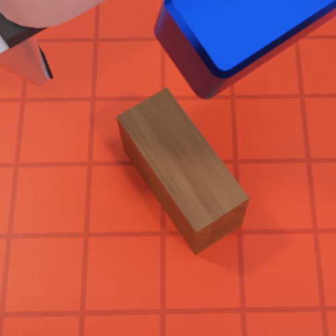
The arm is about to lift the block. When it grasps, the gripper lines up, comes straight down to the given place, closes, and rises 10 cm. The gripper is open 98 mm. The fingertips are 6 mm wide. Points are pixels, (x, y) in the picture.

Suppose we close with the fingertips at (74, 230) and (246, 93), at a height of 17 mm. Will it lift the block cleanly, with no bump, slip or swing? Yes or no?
Yes
